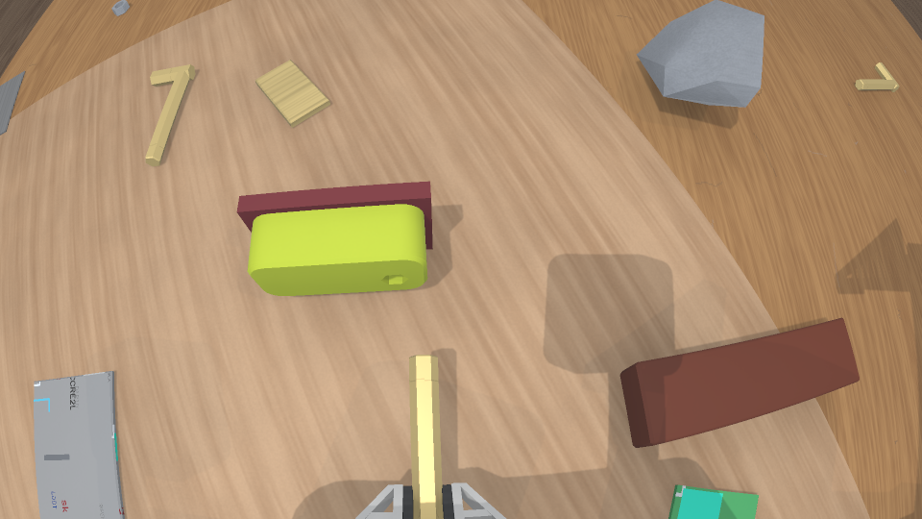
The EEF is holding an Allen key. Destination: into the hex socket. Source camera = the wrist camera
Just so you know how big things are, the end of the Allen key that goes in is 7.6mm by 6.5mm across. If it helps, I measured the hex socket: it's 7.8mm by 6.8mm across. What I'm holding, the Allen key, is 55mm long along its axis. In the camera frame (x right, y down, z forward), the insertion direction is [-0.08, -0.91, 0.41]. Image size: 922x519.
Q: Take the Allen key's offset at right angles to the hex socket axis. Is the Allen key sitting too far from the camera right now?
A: No
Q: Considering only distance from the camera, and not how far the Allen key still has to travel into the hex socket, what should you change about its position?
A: Move it farther from the camera
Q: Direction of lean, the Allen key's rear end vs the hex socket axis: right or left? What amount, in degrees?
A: 2.2 deg left
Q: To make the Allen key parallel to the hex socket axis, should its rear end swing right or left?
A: right
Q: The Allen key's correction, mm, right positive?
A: -6.7 mm
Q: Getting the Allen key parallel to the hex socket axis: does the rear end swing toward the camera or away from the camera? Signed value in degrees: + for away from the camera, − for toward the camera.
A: -4.7
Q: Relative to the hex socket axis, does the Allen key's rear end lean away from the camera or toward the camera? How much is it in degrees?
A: 4.7 deg away
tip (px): (423, 356)
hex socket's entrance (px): (394, 279)
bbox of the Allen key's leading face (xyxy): [411, 354, 435, 357]
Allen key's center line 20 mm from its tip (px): (425, 432)
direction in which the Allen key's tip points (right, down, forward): [-0.04, -0.94, 0.34]
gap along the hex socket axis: 22.8 mm
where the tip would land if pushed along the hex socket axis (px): (418, 275)
